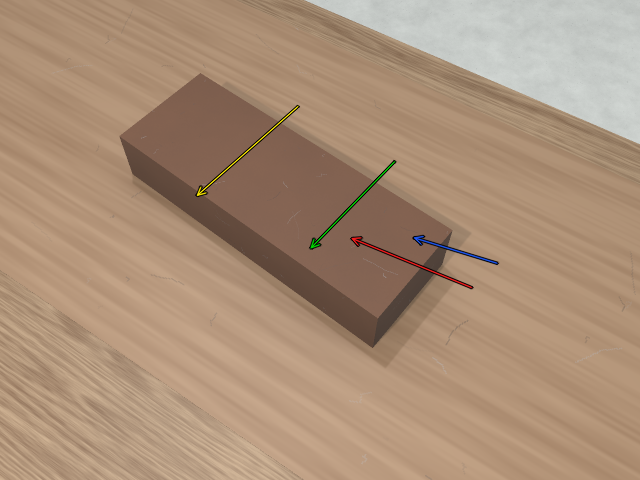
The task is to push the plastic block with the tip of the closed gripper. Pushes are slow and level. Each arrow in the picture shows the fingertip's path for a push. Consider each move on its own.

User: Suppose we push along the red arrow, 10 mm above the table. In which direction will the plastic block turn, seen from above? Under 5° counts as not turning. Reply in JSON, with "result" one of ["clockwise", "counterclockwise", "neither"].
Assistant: {"result": "neither"}

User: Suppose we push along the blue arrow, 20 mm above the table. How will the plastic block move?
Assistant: It slides along with almost no turn.
